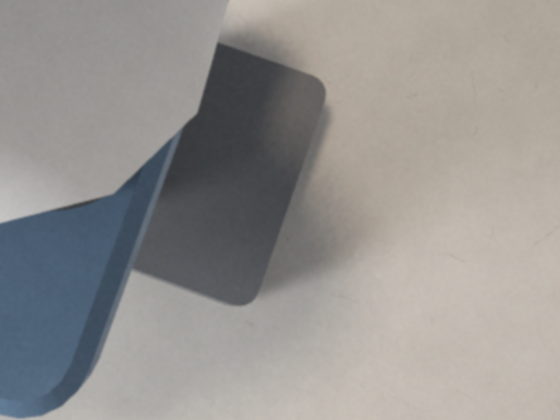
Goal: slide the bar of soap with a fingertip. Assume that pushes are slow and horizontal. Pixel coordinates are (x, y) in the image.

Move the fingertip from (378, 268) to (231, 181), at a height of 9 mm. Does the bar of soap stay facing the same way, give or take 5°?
Yes
